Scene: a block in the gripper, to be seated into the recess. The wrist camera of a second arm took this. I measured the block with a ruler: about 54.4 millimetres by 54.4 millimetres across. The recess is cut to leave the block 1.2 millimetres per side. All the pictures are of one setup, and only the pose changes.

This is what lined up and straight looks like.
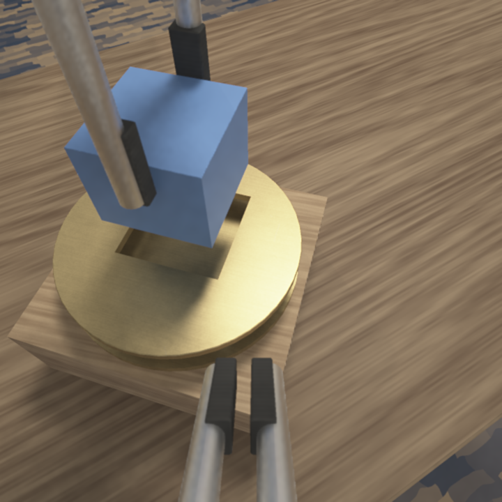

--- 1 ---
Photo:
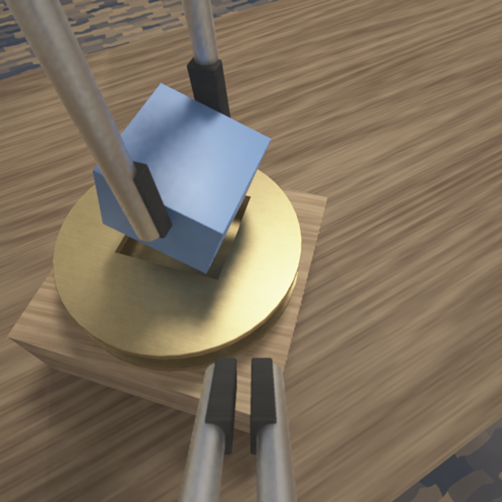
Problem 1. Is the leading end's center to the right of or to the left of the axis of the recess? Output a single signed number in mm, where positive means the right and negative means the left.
-0.9

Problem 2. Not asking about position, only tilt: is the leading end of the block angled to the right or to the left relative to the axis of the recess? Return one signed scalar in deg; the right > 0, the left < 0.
-11

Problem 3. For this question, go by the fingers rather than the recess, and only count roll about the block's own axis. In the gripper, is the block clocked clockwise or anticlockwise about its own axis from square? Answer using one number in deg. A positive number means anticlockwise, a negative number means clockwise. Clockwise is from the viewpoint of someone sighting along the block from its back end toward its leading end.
0

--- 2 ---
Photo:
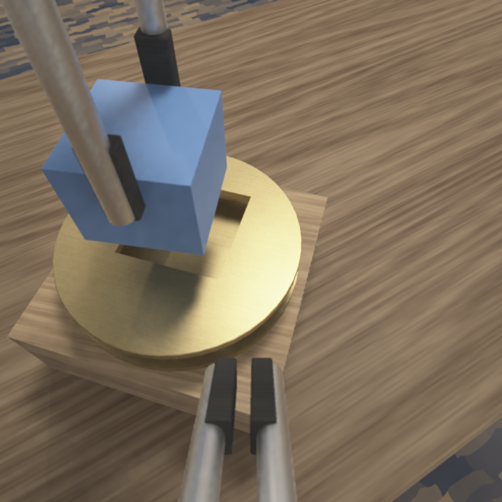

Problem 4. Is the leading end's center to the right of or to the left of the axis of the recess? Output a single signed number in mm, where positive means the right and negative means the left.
-9.5

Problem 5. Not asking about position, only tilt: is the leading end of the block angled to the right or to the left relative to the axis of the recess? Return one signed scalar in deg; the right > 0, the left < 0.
0

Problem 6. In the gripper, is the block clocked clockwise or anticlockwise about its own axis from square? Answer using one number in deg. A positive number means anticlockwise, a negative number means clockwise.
-1

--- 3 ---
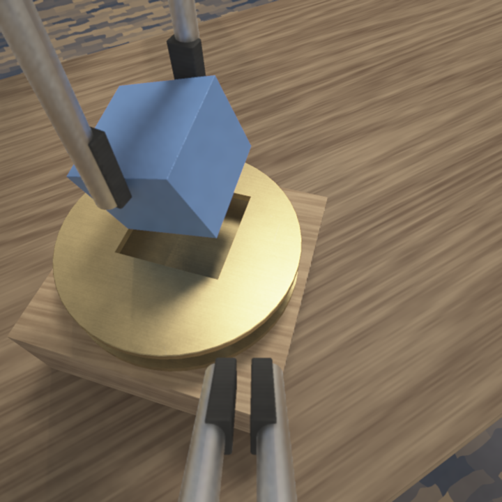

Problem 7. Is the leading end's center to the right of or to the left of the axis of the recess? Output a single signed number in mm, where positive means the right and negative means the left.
5.4

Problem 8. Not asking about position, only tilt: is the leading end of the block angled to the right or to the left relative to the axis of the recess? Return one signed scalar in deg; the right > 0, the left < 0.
21

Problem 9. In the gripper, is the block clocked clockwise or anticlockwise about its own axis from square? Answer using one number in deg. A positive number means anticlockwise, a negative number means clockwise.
6

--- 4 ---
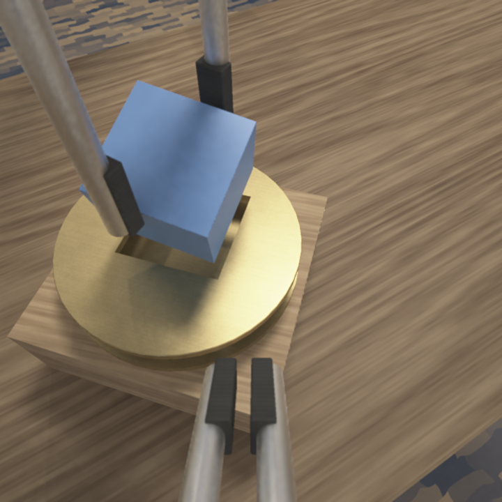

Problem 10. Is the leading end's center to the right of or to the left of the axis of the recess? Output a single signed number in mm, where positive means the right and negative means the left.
2.3

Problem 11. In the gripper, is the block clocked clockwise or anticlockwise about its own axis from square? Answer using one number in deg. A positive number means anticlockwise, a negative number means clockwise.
12

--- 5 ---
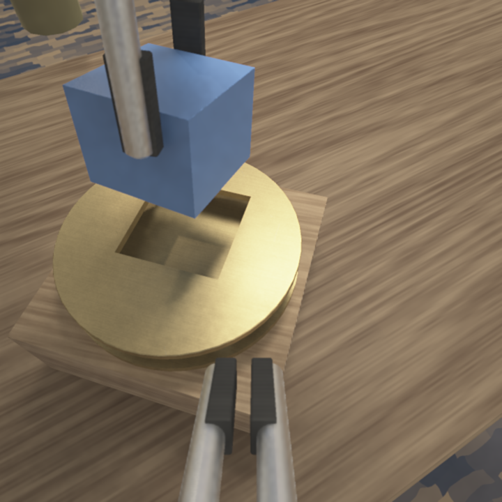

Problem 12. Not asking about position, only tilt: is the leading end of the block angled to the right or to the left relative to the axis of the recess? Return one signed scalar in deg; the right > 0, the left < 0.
-6

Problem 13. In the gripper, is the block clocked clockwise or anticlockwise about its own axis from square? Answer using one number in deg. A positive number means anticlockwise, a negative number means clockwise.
-16

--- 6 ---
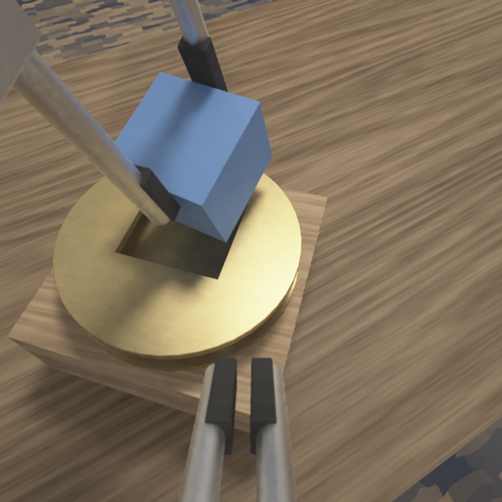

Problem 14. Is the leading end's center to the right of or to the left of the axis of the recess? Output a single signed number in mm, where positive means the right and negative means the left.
14.9

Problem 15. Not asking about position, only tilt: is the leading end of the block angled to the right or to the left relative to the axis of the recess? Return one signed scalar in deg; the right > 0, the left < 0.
13

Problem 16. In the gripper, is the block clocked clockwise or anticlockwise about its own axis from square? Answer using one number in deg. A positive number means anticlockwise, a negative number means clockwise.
-8
